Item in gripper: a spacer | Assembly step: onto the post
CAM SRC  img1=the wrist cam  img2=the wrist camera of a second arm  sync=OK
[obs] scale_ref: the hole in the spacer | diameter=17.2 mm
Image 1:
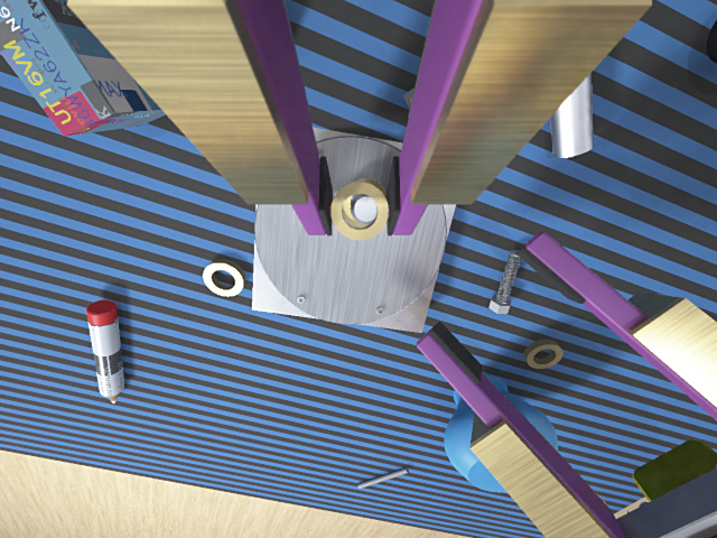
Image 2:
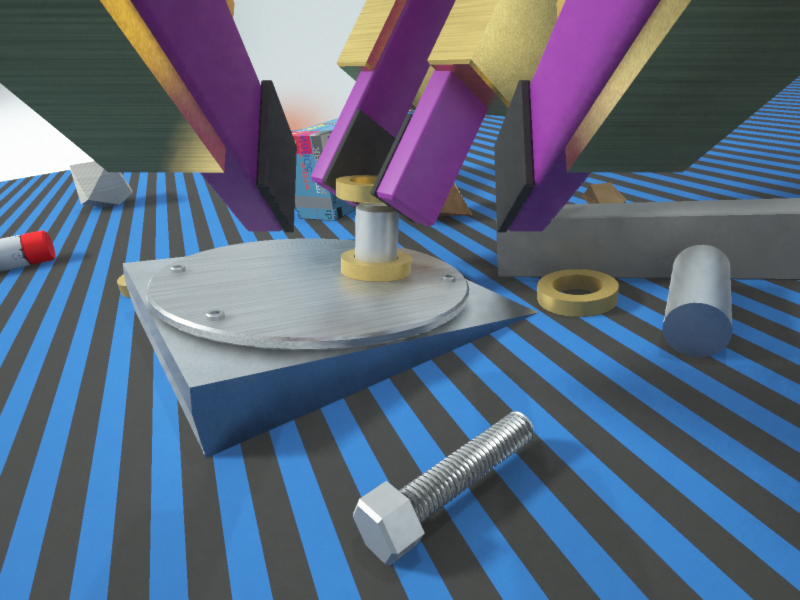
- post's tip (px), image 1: (366, 209)
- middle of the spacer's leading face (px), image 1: (359, 210)
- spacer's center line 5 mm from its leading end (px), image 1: (359, 211)
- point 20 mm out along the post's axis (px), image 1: (367, 216)
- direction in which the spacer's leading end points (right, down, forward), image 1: [0.00, -0.35, 0.94]
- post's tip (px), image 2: (377, 202)
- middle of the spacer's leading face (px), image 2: (372, 196)
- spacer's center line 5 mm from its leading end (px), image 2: (372, 183)
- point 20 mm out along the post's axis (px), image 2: (379, 148)
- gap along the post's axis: 1.9 mm
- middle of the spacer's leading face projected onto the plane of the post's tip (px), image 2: (371, 201)
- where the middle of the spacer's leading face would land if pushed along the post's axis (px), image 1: (359, 209)
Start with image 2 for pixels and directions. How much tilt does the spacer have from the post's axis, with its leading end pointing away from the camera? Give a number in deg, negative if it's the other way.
0
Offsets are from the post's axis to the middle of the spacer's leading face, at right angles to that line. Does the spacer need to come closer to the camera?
Yes.
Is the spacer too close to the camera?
No.
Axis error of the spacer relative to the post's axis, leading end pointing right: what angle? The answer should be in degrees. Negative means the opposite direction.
1
